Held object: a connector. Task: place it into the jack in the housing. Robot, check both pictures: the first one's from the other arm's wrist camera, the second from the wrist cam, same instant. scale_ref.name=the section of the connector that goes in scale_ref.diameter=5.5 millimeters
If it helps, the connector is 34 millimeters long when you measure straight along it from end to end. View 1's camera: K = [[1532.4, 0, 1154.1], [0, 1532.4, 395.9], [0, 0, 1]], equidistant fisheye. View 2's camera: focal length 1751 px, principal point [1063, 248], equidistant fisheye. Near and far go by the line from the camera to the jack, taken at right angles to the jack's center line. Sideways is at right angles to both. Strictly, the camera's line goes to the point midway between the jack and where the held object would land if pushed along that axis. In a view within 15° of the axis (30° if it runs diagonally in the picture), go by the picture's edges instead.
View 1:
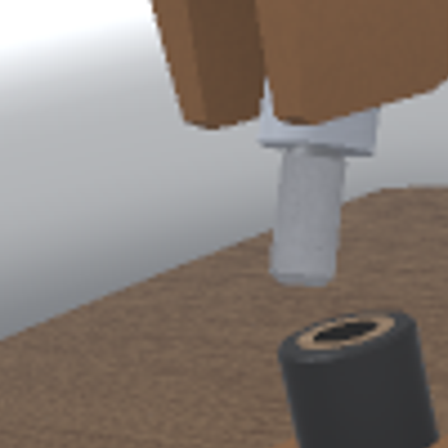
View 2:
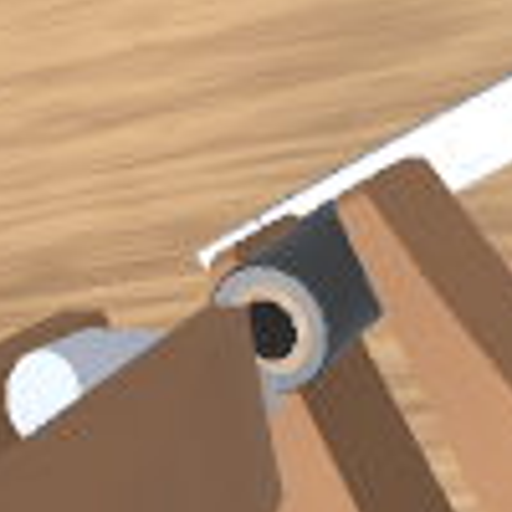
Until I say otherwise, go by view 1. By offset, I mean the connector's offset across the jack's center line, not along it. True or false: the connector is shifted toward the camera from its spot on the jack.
True
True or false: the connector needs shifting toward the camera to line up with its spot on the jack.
False
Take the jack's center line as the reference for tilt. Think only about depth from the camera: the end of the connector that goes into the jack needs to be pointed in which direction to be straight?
Away from the camera
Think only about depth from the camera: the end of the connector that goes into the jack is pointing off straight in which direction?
Toward the camera
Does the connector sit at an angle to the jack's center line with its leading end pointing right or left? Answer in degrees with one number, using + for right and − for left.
-16.9
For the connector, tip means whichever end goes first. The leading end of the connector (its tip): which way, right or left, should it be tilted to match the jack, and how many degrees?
Right, 16.9°
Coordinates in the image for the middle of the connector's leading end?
[300, 285]
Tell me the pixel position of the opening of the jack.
[345, 332]
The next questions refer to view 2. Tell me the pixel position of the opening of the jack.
[267, 329]
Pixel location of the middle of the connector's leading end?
[256, 395]
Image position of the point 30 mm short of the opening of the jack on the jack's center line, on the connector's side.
[111, 467]
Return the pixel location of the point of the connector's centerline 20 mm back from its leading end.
[141, 396]
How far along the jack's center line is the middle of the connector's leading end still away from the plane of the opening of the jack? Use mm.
5.4 mm
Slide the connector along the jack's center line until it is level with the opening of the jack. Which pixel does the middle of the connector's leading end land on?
[280, 372]
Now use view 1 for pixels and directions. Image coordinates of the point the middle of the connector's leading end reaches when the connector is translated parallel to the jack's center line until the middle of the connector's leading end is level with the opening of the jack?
[313, 348]
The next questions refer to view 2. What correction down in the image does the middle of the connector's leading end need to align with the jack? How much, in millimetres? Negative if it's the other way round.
-3.7
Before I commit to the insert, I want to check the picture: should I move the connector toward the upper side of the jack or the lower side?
Move it toward the upper side in the picture.
